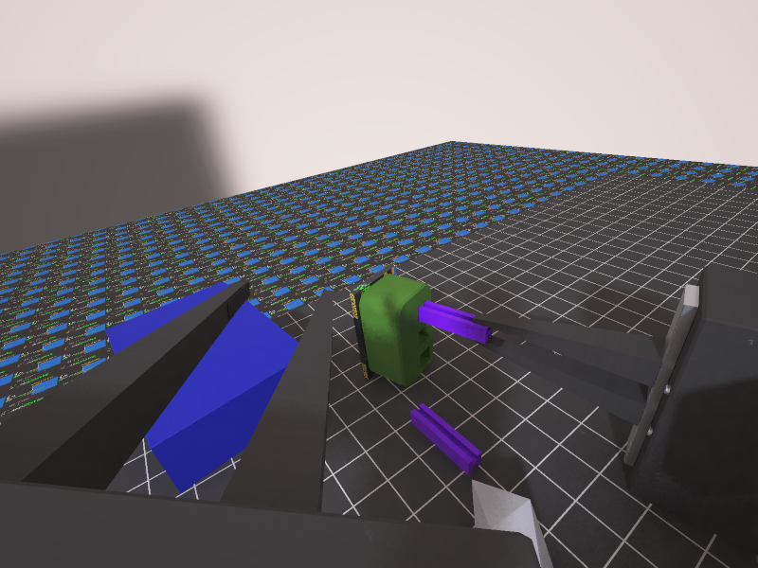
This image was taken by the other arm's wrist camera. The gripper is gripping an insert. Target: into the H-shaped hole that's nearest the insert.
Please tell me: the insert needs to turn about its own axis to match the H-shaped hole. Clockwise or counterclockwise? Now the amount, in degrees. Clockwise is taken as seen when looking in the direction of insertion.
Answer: Hard to tell from this view: somewhere between 8° clockwise and 22° counterclockwise. A closer look or another angle would help.

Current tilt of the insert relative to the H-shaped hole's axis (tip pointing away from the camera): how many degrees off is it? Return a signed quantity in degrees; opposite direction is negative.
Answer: 0
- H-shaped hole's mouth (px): [422, 310]
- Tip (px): [422, 310]
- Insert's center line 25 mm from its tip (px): [449, 319]
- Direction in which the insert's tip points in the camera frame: [-0.79, -0.23, 0.57]

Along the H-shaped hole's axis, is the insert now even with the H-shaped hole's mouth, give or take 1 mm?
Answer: Yes
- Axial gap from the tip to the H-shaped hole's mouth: 0 mm
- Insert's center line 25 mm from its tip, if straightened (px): [449, 319]
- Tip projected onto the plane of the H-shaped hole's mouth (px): [422, 310]
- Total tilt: 0°
